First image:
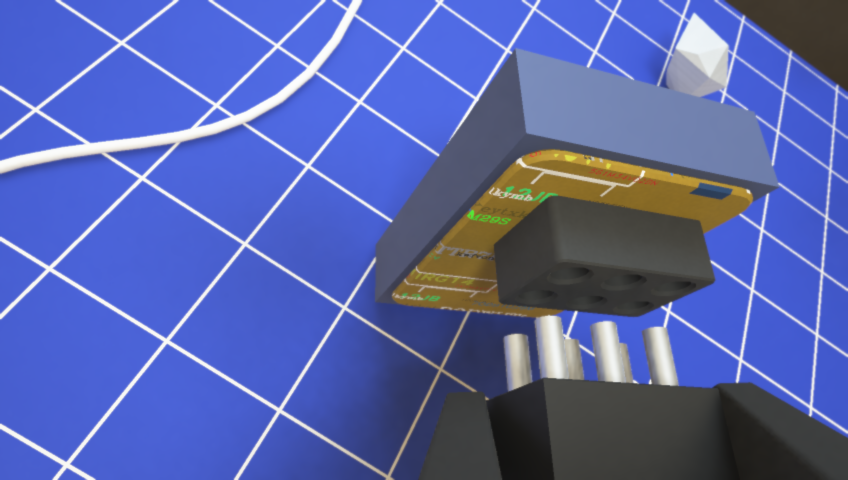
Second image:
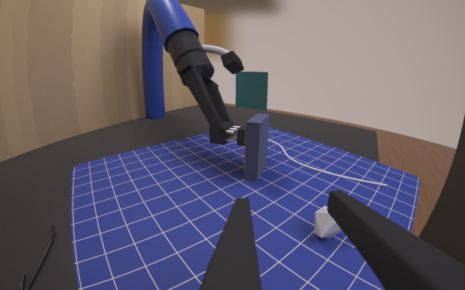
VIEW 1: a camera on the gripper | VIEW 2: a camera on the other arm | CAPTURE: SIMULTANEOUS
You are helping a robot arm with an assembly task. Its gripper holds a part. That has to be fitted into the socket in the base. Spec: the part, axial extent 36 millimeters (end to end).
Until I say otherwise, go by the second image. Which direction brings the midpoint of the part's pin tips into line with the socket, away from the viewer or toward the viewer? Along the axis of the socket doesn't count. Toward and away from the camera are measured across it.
toward
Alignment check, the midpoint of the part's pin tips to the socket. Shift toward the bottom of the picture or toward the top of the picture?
up
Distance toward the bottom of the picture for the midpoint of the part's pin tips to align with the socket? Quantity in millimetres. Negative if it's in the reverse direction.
-2
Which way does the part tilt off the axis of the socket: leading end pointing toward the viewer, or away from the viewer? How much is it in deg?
toward, 0.4 degrees
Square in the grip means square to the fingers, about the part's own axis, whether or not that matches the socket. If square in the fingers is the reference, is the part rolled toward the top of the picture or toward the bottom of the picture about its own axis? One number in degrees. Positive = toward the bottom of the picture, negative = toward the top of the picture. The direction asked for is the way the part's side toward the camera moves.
22.7
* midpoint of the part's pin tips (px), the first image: (584, 333)
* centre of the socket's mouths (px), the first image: (604, 293)
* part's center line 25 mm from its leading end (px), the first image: (604, 470)
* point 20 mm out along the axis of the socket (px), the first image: (621, 395)
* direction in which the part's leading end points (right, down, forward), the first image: [-0.02, -0.90, 0.43]
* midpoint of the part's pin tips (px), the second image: (237, 134)
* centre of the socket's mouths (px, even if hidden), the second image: (241, 133)
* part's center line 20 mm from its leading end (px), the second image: (224, 132)
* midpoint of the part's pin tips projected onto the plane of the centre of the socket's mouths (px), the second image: (242, 134)
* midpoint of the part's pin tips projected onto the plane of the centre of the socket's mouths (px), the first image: (578, 296)
